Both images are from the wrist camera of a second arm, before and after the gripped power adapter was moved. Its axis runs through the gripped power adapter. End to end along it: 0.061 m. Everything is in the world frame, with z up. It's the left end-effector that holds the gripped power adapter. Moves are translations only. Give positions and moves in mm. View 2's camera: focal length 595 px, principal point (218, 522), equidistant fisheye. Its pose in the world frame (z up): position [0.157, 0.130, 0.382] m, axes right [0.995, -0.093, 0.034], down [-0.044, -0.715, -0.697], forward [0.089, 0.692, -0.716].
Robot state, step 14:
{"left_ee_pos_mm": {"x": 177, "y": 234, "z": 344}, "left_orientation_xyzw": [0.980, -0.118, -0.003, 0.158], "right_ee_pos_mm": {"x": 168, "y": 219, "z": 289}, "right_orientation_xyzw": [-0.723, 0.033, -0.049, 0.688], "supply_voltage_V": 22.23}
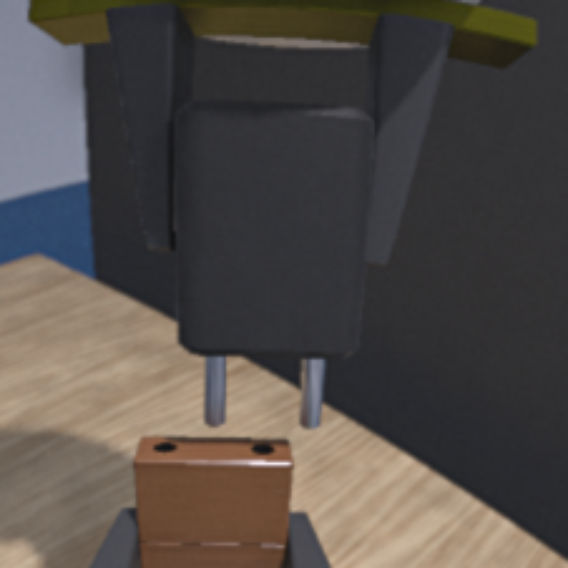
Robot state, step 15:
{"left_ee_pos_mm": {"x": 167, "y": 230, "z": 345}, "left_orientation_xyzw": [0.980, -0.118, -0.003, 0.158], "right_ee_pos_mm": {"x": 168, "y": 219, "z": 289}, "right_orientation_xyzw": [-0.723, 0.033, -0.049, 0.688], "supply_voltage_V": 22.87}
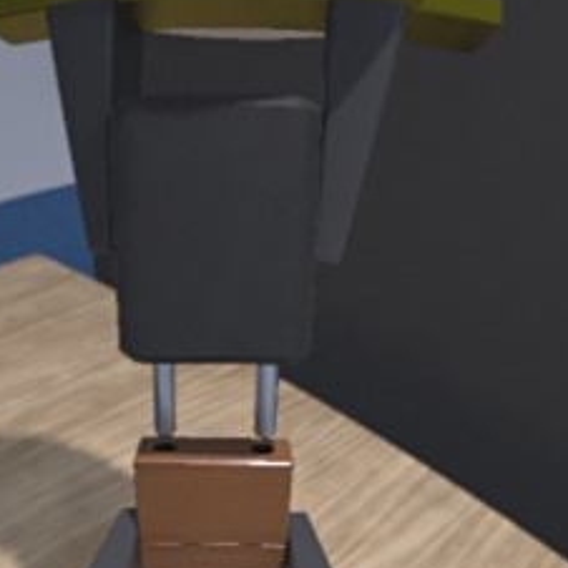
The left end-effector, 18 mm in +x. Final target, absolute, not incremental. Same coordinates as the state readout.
{"x": 185, "y": 230, "z": 345}
